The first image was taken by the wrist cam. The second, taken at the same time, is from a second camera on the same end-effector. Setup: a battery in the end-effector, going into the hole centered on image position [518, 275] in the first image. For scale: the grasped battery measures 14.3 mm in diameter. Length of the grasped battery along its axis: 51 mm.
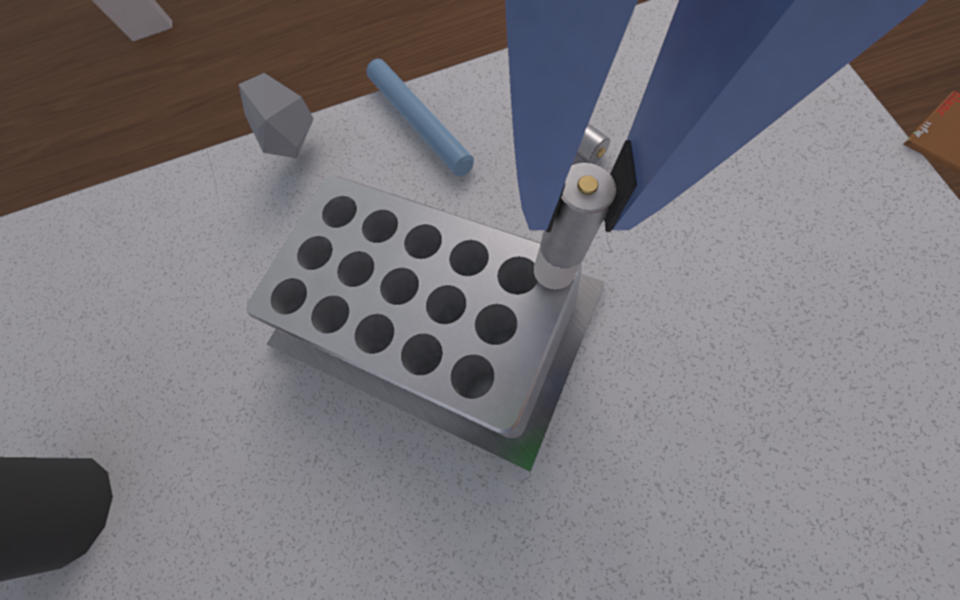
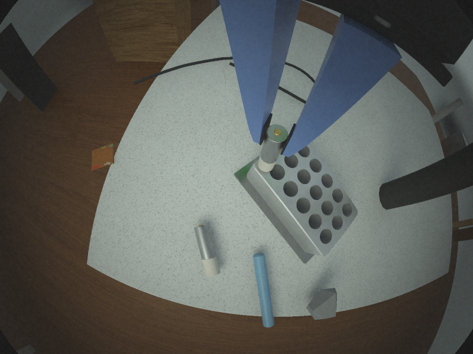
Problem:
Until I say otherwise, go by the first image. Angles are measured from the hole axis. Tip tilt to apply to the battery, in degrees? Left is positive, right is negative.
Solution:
-9°

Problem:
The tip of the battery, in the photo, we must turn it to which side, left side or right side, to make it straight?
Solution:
right

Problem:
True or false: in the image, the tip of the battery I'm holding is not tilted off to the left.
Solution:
False

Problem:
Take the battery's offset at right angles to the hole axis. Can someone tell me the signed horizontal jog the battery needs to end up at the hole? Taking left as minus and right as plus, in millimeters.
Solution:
-13 mm

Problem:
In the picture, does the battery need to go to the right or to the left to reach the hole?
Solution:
It needs to go to the left.

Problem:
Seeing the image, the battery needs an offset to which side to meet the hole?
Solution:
The left
